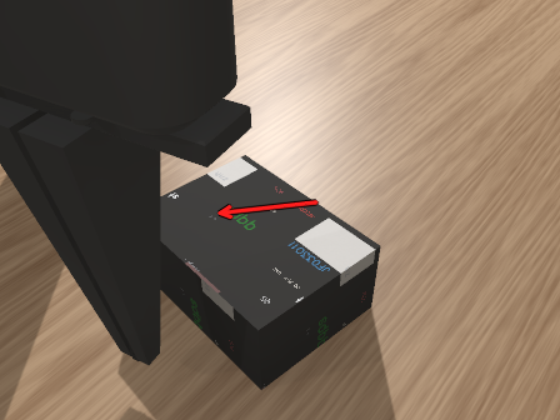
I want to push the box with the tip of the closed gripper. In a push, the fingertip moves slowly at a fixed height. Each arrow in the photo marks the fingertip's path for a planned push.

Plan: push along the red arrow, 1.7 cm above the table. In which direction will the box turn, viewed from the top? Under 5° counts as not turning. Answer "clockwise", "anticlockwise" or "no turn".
anticlockwise
